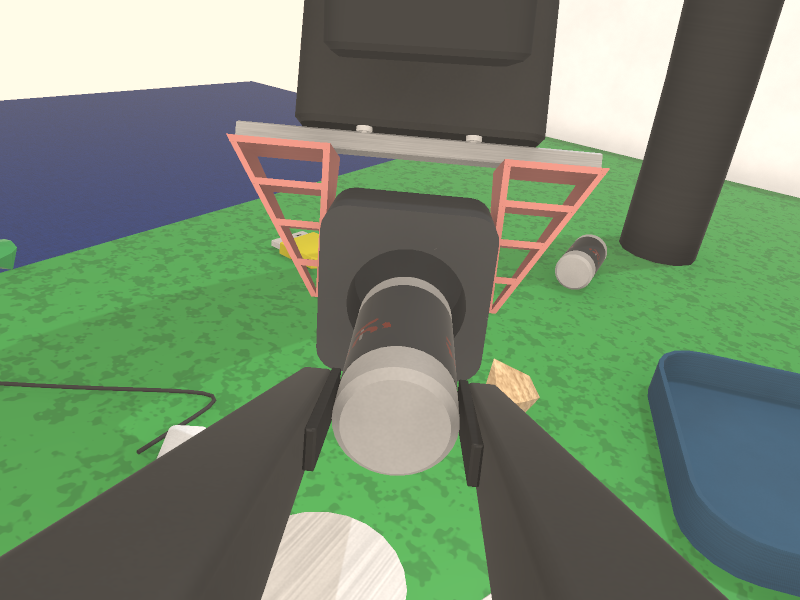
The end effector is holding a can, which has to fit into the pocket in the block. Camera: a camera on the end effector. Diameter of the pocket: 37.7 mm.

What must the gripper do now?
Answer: It's lined up and straight, so push it straight in.
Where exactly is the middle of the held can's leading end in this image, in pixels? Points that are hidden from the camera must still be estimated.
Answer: [405, 317]
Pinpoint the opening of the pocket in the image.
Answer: [406, 306]
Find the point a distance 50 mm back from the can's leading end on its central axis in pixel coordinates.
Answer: [397, 404]
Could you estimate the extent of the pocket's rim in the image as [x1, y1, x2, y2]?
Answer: [346, 249, 466, 359]
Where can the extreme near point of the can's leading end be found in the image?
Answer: [408, 280]
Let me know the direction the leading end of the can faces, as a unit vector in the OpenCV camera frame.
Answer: [0.05, -0.38, 0.92]
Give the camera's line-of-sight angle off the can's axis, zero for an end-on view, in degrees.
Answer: 24°
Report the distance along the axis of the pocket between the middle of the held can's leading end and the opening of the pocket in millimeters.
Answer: 3.1 mm
